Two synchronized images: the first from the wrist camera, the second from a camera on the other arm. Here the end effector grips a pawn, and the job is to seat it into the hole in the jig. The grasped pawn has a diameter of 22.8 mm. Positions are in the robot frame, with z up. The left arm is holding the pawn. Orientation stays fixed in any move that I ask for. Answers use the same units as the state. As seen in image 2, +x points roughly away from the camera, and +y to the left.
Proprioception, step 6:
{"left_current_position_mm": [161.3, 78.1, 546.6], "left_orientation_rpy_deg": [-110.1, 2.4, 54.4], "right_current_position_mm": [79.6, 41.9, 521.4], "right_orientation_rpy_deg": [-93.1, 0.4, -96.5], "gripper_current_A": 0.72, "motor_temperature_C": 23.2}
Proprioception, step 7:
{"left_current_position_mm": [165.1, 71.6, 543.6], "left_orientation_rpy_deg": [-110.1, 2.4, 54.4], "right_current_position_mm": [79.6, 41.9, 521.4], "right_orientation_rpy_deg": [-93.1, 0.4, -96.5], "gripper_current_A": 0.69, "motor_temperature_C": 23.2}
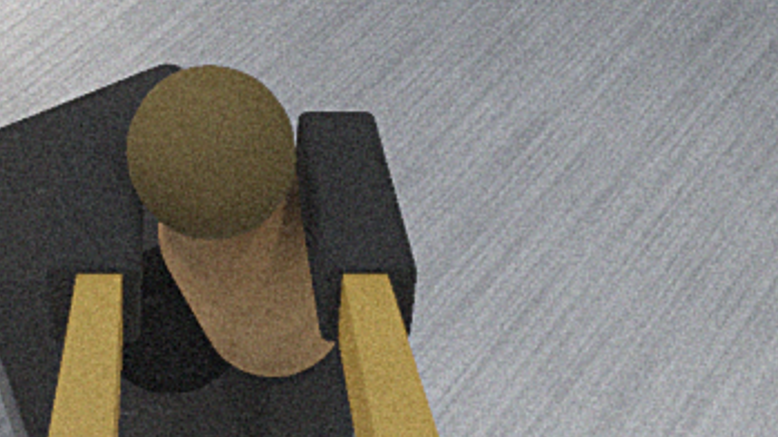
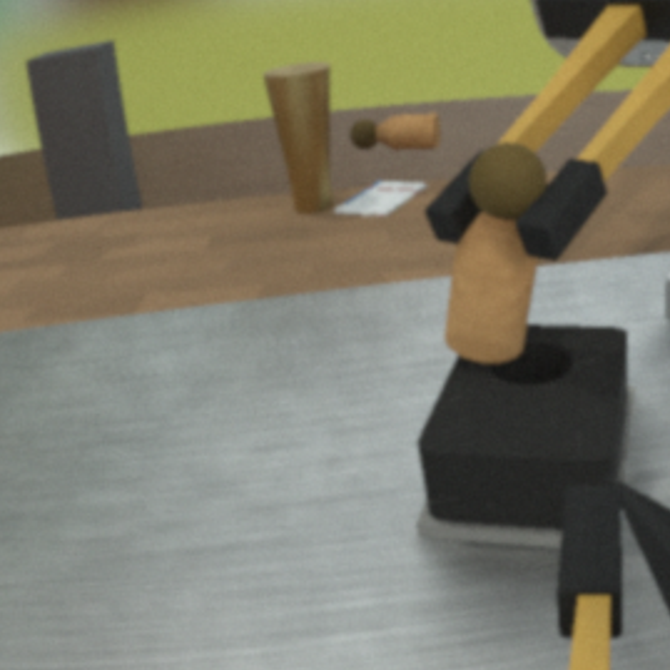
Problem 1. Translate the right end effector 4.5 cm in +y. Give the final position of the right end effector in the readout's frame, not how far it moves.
[79.6, 86.9, 521.4]
